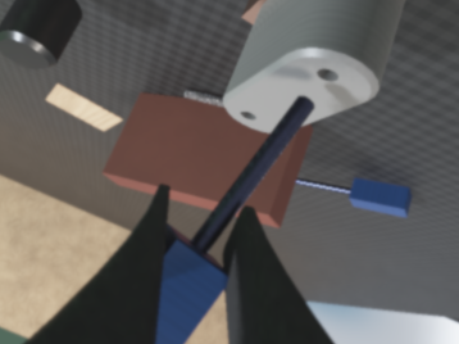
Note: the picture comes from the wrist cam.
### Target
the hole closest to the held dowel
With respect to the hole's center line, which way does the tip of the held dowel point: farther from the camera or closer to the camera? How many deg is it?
closer, 9°
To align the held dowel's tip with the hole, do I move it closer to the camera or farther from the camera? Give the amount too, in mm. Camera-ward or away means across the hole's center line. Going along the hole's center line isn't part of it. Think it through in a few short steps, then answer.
Tip at (307, 100), hole at (327, 75)
Gap along the axis ≈ 5.9 mm
Pushed straight in, it lands at (315, 77)
Its miss has a component of 5.4 px farther from the camera
Scale that way ≈ 2.39 px/mm
Offset = 5.4 / 2.39 = 2.3 mm
=> closer, 2.3 mm
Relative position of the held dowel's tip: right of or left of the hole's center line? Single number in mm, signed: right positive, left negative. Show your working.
Tip at (307, 100), hole at (327, 75)
Gap along the axis ≈ 5.9 mm
Pushed straight in, it lands at (315, 77)
Its miss has a component of 10.6 px left
Scale that way ≈ 4.69 px/mm
Offset = 10.6 / 4.69 = 2.3 mm
=> -2.3
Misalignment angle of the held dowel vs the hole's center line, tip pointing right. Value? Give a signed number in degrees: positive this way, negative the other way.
17
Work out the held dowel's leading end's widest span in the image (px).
16 px
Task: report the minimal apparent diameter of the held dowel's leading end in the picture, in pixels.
5 px
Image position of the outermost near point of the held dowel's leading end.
(308, 97)
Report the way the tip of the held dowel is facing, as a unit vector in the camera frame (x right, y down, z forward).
[0.60, -0.79, 0.10]
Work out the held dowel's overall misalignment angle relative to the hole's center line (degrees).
19°
